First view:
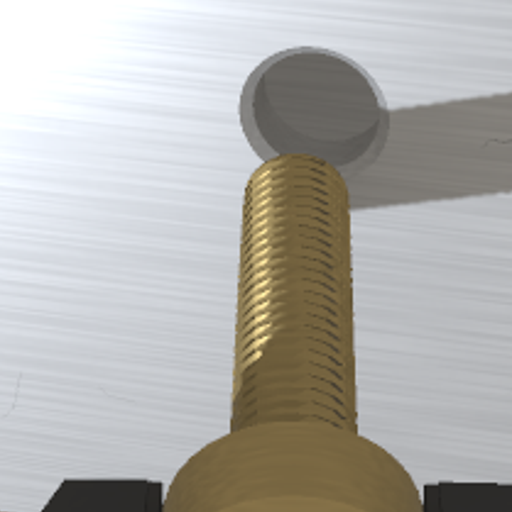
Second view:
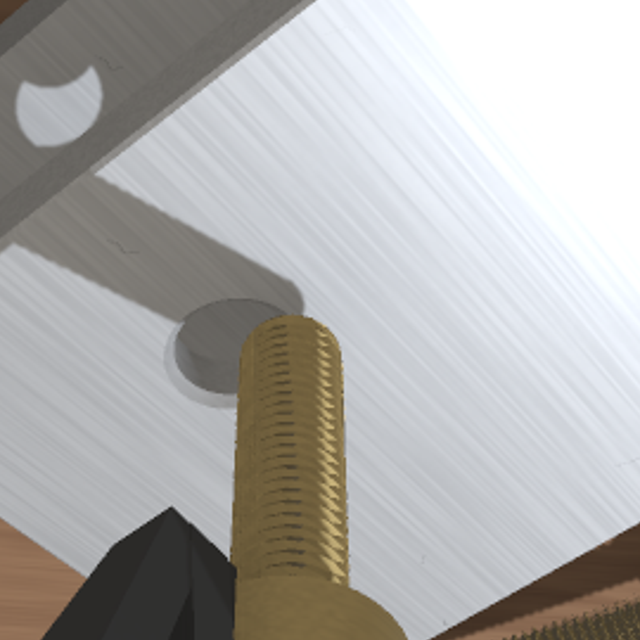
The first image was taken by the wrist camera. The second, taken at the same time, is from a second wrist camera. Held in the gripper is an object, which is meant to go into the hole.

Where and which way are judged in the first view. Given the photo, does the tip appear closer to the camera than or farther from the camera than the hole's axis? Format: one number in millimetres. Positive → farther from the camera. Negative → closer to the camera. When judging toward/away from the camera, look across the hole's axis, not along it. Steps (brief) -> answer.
The first view: tip at (296, 197), hole at (313, 117)
The second view: tip at (291, 357), hole at (234, 355)
Let g be the gap along the axis, d the offset away from the first view's camera, and s the offset to the right in the first view
s ≈ 0.9 mm
In the first view it looks 5.9 mm out along the axis: 0.51 g + 0.86 d - 0.01 s = 5.9
In the second view it looks 0.7 mm out along the axis: 0.65 g - 0.21 d - 0.73 s = 0.7
Solving: g = 3.6 mm, d = 4.7 mm
Final answer: 4.7
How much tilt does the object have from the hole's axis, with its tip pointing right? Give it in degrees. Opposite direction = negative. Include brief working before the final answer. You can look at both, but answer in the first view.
Tip at (296, 197)
30 mm back along its center line: (293, 459)
If it were straight, that would be at (200, 450)
The difference has a component of 89.5 px right
At about 16.41 px/mm, that's 89.5 / 16.41 = 5.5 mm
Its rear end leans asin(5.5 / 30) = 11° that way, so its tip points left
Final answer: -11
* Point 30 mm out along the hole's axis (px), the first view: (221, 355)
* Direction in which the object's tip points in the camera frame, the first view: [0.01, -0.66, 0.75]
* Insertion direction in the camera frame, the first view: [0.20, -0.65, 0.74]
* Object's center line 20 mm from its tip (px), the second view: (289, 515)
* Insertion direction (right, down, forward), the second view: [-0.10, -0.77, 0.64]
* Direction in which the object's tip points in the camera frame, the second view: [0.01, -0.66, 0.75]
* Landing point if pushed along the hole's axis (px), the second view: (286, 327)
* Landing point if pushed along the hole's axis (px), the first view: (305, 172)
